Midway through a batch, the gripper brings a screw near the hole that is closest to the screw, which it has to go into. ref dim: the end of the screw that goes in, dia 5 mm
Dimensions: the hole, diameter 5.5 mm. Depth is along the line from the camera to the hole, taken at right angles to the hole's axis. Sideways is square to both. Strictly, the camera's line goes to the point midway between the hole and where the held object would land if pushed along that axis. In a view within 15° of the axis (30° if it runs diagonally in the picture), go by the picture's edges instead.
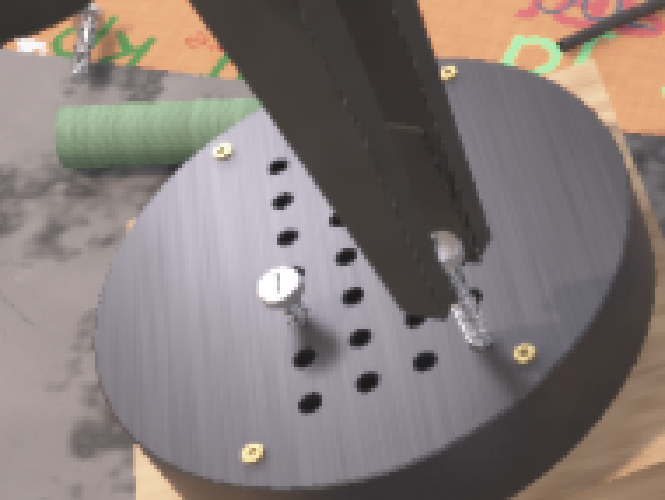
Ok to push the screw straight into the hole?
Yes. It's lined up and straight, so guide it straight in.
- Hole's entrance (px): (481, 340)
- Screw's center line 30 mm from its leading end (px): (438, 252)
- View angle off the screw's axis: 41 deg
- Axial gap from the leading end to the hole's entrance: 0.0 cm
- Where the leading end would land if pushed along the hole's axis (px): (482, 340)
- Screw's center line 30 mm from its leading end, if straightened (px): (437, 252)
